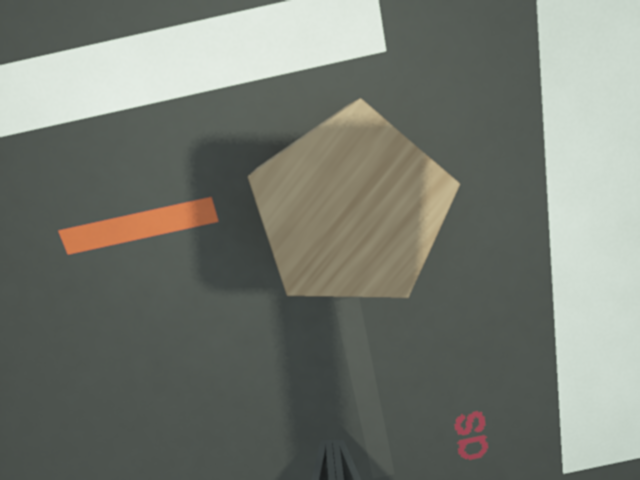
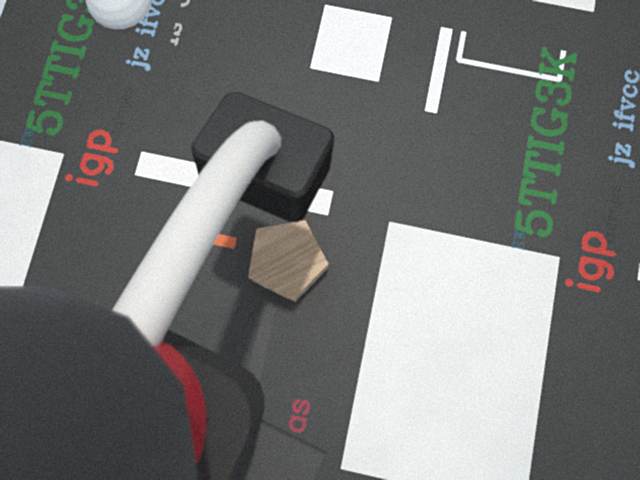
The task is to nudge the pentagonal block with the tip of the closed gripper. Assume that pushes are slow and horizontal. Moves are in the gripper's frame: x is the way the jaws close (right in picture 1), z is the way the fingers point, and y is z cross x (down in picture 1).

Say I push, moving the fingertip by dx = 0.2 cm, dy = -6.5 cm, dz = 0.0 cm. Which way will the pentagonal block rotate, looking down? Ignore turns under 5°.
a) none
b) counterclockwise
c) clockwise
a

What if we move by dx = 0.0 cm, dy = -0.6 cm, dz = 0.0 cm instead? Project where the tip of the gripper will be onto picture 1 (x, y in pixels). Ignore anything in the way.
(332, 438)

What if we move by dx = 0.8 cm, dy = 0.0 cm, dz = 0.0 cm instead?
(357, 455)
